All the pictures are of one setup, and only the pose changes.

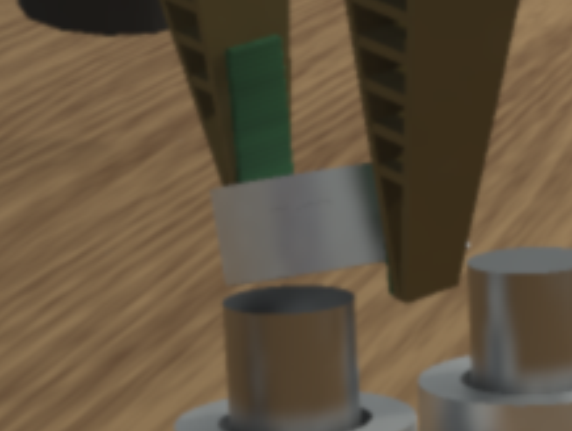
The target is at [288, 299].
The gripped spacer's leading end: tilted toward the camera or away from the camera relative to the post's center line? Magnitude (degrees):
Toward, 11°
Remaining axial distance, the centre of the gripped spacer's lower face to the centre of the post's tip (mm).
6 mm

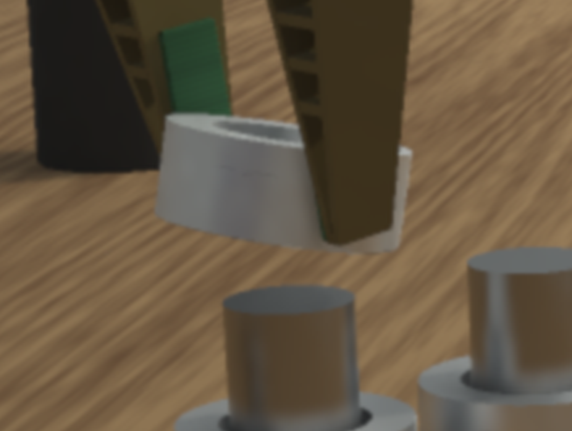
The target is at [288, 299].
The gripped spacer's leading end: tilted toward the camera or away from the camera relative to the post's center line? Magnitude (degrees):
Toward, 4°
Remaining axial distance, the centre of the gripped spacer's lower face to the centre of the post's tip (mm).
12 mm

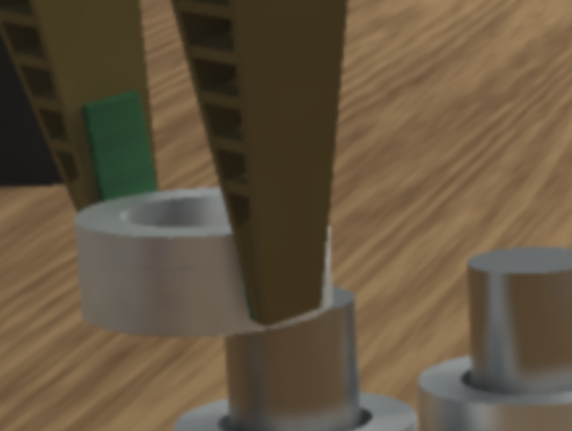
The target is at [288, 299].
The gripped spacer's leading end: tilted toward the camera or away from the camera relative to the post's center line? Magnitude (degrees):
0°
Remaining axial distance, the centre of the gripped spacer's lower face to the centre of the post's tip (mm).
2 mm

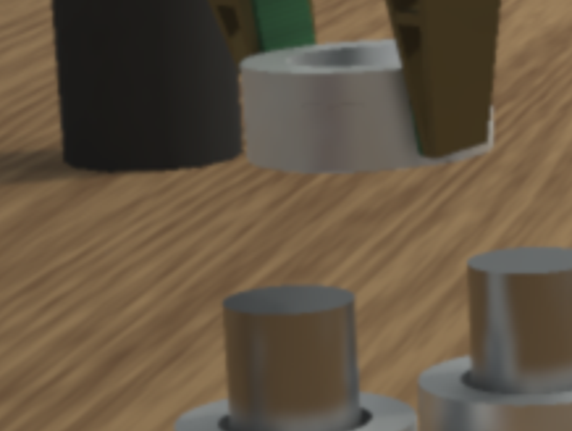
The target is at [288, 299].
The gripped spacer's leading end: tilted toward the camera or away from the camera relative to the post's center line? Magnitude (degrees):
Toward, 1°
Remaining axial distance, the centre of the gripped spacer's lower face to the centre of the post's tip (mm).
26 mm

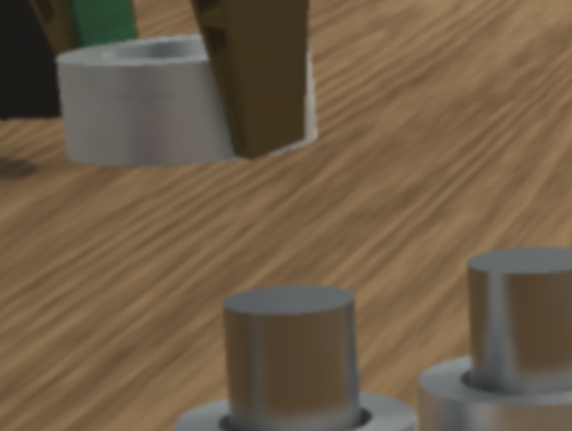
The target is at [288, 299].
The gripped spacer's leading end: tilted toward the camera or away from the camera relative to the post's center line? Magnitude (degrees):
Toward, 2°
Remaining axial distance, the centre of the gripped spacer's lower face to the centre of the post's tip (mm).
29 mm

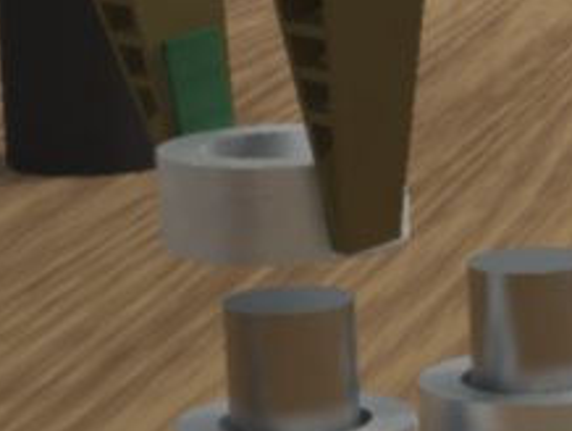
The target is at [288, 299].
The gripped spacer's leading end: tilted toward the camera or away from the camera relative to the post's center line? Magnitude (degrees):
0°
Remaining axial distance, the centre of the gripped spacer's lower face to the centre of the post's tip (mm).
11 mm

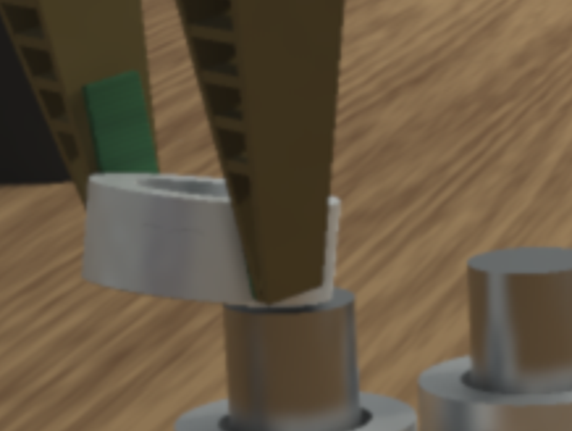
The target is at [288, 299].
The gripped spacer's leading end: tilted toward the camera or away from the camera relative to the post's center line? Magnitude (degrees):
Toward, 5°
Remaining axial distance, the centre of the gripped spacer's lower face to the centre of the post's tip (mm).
5 mm

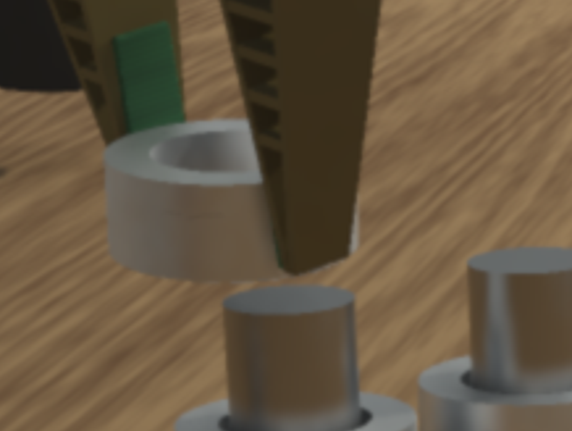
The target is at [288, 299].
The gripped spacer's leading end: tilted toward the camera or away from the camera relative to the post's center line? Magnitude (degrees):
Away, 5°
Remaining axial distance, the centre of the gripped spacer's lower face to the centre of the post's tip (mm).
12 mm
